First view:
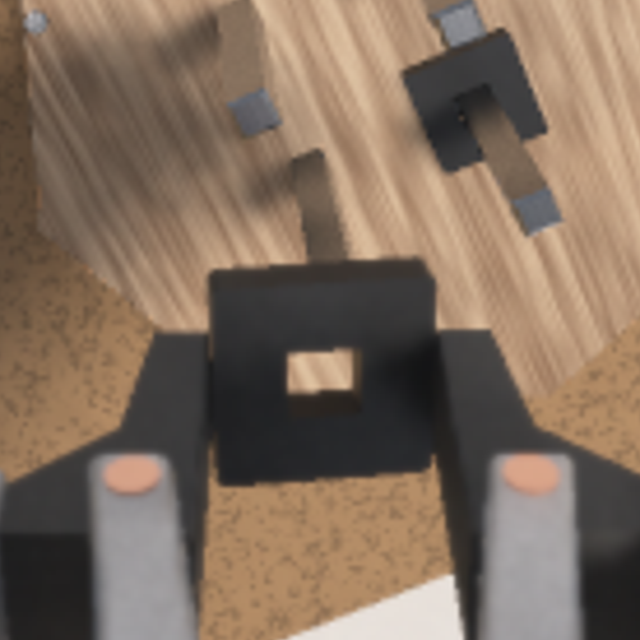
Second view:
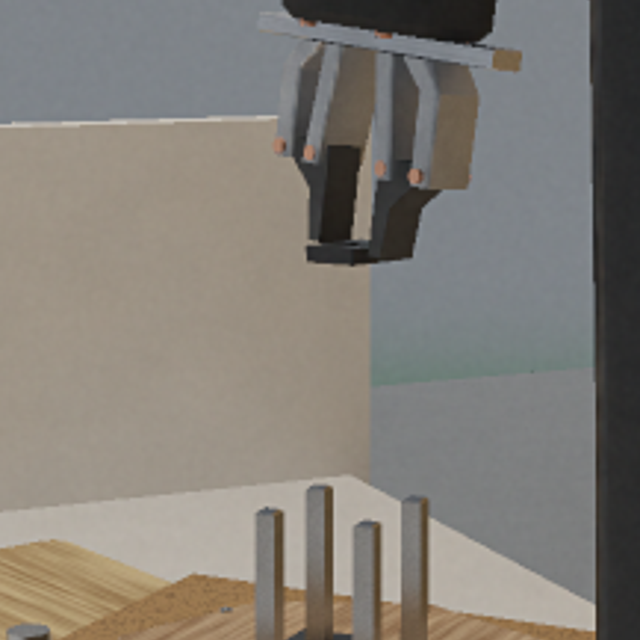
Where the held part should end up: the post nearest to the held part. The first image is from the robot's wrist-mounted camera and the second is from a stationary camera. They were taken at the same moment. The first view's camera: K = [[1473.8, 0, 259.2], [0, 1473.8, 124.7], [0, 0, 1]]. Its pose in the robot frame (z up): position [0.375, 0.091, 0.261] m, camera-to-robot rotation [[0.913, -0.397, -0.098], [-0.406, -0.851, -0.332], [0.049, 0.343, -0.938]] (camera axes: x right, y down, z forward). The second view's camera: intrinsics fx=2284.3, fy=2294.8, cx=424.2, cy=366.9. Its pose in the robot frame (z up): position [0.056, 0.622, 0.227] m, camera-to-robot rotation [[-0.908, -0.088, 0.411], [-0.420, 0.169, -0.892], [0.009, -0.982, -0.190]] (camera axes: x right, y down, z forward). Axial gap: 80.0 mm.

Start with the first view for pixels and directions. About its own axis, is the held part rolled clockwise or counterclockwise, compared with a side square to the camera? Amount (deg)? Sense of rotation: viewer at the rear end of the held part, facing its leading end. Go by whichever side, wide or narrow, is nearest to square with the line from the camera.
14.6° clockwise

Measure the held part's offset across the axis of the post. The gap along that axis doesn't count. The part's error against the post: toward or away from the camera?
Toward

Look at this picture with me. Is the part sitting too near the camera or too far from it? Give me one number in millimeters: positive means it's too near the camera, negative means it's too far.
+1.9 mm

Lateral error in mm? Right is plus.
3.1 mm

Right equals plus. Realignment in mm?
-3.1 mm

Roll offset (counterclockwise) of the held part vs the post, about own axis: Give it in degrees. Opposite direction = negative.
-23.0

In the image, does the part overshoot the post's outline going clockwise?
Yes.

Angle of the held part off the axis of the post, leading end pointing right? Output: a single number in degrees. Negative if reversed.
-3.5
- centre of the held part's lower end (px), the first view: [317, 359]
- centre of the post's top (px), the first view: [254, 116]
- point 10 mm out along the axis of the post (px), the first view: [257, 139]
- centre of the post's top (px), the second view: [367, 522]
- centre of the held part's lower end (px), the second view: [357, 260]
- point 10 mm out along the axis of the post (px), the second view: [368, 490]
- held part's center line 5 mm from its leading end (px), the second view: [356, 244]
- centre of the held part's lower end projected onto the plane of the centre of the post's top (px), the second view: [356, 522]
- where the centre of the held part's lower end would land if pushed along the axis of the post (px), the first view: [272, 101]
